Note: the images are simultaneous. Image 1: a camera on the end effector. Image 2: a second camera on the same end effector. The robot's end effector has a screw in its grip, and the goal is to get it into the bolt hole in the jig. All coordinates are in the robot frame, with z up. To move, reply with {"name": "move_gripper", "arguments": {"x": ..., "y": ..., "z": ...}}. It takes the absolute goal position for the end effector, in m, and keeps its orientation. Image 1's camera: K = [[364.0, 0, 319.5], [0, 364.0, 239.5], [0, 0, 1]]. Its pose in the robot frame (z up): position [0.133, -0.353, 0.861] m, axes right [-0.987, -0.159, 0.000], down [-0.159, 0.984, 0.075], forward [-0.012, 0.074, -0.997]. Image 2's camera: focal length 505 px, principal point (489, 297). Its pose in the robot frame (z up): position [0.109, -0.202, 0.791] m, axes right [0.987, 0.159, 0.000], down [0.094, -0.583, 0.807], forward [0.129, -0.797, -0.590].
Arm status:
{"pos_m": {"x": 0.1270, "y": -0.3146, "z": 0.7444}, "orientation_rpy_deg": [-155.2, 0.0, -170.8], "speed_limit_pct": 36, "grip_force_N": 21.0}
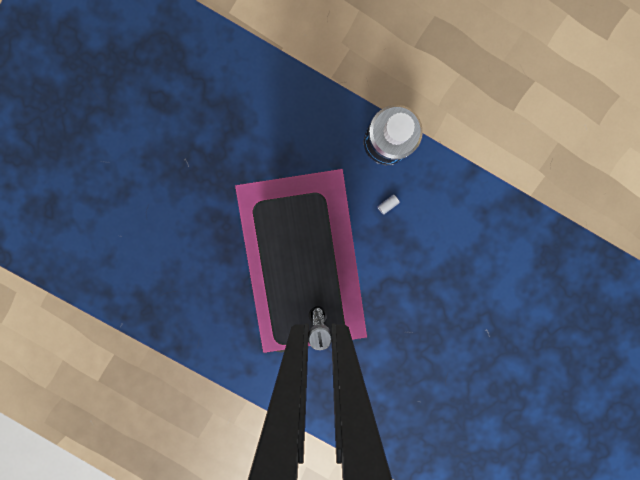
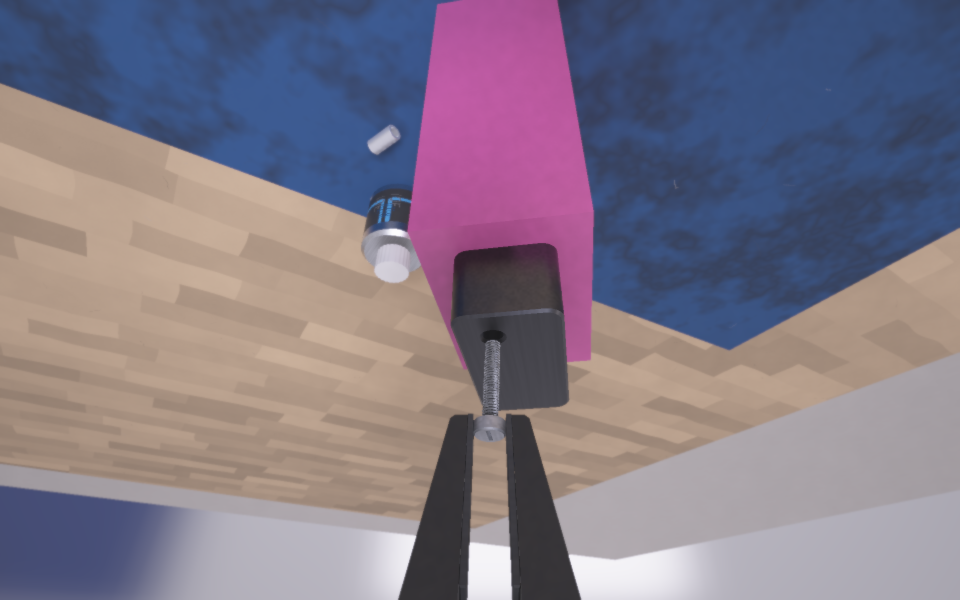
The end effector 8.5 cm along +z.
{"name": "move_gripper", "arguments": {"x": 0.1270, "y": -0.3146, "z": 0.8294}}
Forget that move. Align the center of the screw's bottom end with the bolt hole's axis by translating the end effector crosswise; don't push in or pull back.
{"name": "move_gripper", "arguments": {"x": 0.1268, "y": -0.3133, "z": 0.7444}}
